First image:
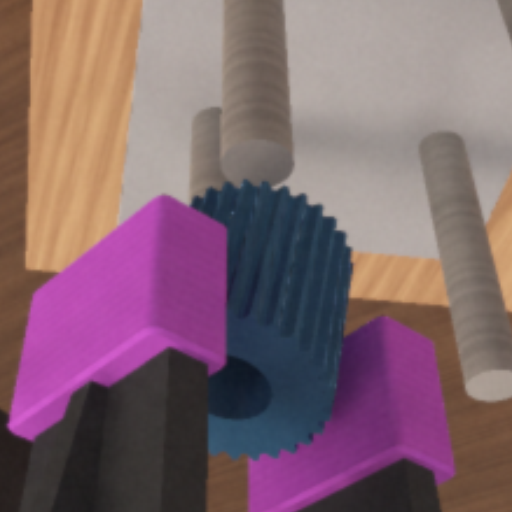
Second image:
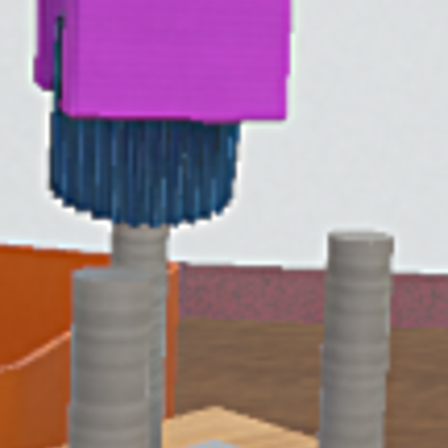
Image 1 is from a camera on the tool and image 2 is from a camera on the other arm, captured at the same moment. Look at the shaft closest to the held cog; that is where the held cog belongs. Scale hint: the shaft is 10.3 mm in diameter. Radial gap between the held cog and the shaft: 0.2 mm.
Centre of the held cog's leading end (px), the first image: (261, 253)
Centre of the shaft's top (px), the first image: (257, 164)
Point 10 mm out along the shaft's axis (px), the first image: (258, 221)
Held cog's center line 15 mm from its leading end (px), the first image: (239, 337)
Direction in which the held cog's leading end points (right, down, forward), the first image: [0.20, -0.46, 0.86]
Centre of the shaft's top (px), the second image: (112, 274)
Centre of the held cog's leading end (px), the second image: (140, 188)
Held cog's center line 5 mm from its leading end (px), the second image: (143, 153)
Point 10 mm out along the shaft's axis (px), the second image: (115, 198)
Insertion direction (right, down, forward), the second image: [-0.05, 0.99, 0.13]
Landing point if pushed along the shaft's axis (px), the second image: (138, 267)
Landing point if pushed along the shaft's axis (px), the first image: (260, 192)
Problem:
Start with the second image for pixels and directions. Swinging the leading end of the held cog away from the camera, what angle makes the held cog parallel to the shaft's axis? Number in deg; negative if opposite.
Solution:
-15.3
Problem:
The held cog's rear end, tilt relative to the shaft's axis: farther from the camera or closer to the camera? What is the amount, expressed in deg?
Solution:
15.3 degrees closer
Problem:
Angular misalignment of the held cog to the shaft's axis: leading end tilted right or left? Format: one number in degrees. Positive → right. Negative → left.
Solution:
-2.6
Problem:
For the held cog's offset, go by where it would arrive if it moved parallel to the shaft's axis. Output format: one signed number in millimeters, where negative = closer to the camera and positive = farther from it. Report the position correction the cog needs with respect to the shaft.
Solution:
-4.7
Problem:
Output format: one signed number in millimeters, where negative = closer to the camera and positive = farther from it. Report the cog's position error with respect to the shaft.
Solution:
4.7
